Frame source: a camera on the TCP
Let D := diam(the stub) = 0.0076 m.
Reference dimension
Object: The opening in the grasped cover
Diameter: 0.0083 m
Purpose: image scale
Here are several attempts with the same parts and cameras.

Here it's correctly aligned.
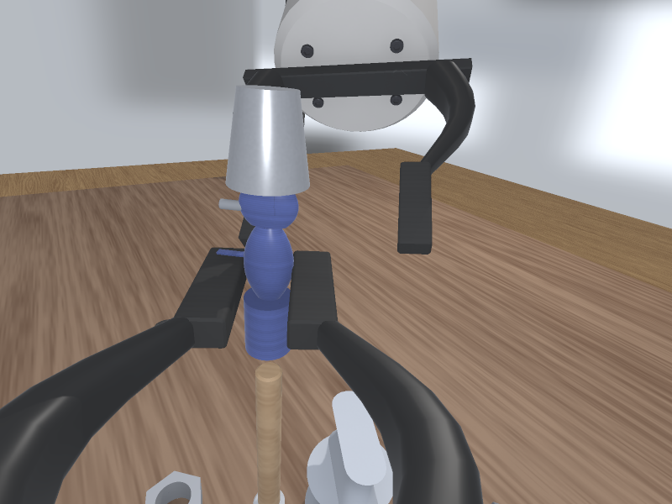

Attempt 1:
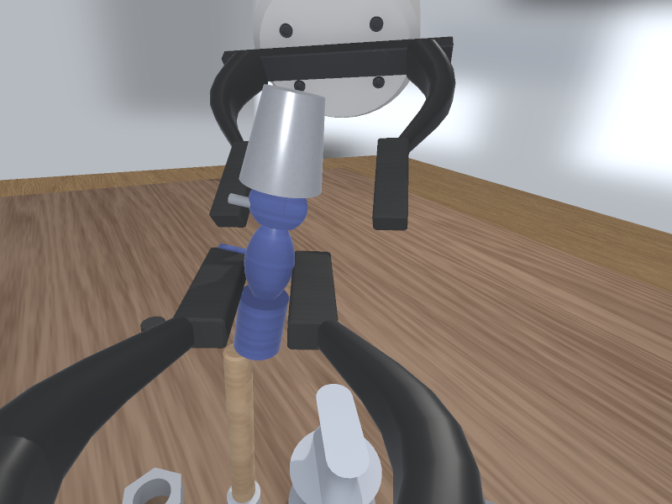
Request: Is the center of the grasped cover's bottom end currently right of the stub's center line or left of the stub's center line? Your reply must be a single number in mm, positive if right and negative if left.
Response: 5.2
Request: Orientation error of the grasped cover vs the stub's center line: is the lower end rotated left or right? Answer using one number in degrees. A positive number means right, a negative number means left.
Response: -7.2
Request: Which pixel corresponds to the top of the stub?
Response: [237, 349]
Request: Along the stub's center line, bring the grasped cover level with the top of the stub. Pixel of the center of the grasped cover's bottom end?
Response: [257, 349]
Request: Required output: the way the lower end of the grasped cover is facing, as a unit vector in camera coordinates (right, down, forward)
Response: [-0.20, 0.89, 0.40]

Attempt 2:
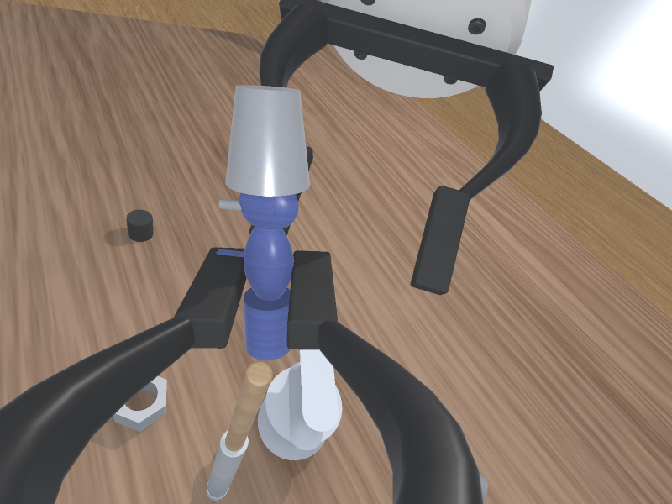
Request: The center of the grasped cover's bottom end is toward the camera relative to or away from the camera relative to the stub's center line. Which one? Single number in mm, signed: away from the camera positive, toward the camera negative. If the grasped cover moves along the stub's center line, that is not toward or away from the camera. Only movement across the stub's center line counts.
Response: 1.6
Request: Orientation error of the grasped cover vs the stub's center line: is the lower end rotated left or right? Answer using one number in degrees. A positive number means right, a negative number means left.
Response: 15.6
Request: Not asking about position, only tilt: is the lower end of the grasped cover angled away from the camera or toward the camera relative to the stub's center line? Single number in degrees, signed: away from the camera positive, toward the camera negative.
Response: -16.8
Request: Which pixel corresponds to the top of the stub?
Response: [260, 371]
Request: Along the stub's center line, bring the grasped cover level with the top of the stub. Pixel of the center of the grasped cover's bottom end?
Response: [261, 366]
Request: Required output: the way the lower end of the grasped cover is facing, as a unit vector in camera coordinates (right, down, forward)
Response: [-0.07, 0.90, 0.43]
